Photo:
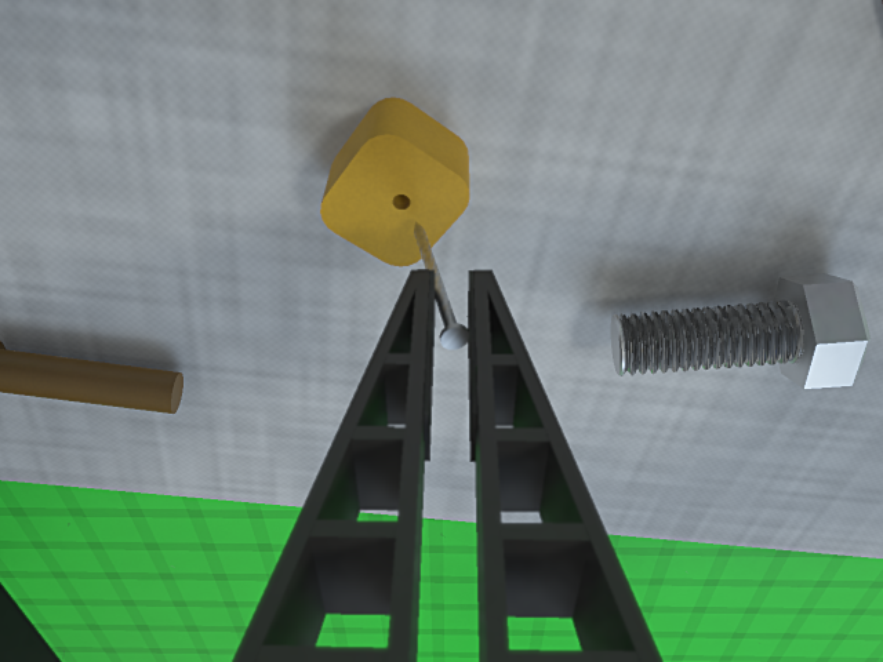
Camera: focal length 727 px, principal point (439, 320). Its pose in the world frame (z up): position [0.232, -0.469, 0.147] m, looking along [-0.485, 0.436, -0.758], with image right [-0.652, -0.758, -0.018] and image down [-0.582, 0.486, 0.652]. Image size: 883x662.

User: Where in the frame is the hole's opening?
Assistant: (401, 202)

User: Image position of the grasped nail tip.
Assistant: (416, 222)

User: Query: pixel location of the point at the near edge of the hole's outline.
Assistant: (402, 194)

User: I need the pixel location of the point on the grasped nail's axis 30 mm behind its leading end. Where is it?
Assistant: (446, 312)

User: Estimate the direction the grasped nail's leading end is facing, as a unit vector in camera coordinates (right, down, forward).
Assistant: [-0.20, -0.63, 0.75]

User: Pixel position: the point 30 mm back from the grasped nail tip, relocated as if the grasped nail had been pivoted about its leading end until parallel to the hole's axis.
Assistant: (408, 315)

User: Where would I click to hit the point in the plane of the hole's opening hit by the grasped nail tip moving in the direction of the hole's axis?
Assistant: (416, 218)

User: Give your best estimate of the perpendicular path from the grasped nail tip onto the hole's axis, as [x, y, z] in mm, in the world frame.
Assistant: [4.9, -0.3, 0.0]

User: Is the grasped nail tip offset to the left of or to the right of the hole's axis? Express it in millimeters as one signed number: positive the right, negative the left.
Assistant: 3.4

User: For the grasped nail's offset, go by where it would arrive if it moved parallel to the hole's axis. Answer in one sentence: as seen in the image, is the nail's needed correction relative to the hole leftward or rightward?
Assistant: Its needed correction is leftward.

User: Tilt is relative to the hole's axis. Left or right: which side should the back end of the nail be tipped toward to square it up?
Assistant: Left

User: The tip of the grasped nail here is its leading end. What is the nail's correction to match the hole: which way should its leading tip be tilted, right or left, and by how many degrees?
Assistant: Right, 13 degrees

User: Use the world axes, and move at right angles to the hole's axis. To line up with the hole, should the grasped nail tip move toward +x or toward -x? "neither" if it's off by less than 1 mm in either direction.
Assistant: +x

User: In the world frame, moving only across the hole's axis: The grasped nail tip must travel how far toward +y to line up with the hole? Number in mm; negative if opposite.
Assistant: -0.3

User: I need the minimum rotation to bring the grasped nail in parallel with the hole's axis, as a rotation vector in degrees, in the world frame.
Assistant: [-10, 8, 0]

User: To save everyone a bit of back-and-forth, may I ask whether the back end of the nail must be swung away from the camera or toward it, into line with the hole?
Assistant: Away

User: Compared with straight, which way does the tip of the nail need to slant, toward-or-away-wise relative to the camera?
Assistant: Toward the camera
